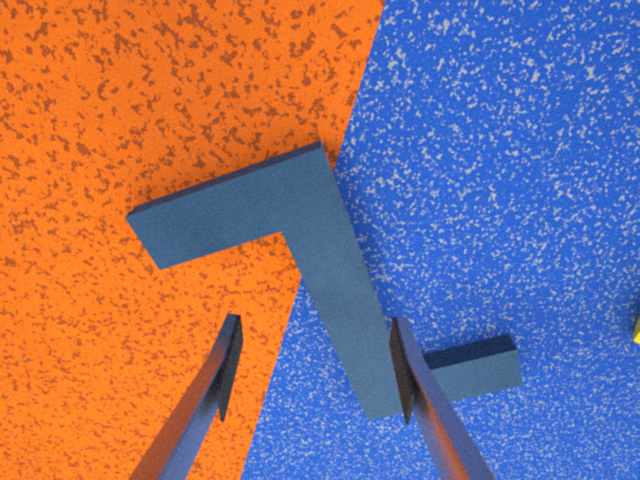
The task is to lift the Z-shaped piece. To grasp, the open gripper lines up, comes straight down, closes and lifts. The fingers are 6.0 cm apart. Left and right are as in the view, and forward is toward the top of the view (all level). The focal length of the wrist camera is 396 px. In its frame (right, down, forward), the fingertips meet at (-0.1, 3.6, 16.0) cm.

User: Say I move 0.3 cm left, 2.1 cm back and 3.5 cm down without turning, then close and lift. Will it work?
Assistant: No
